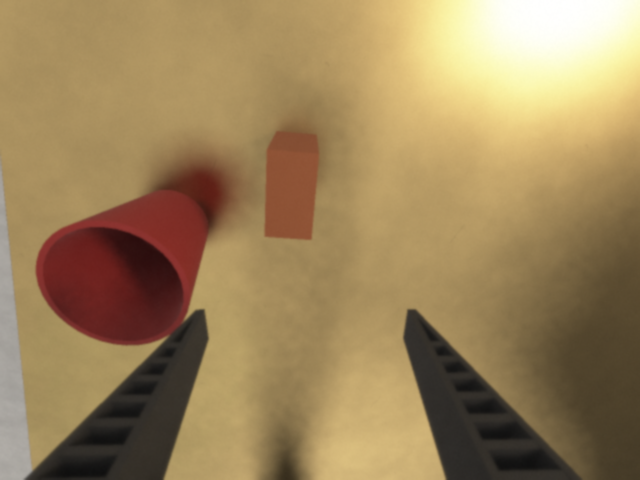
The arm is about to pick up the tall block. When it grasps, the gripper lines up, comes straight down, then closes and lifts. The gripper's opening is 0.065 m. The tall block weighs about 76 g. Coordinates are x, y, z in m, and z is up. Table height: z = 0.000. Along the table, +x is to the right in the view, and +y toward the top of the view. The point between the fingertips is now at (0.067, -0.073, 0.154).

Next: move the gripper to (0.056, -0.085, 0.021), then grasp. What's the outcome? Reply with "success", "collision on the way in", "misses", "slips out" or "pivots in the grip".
success
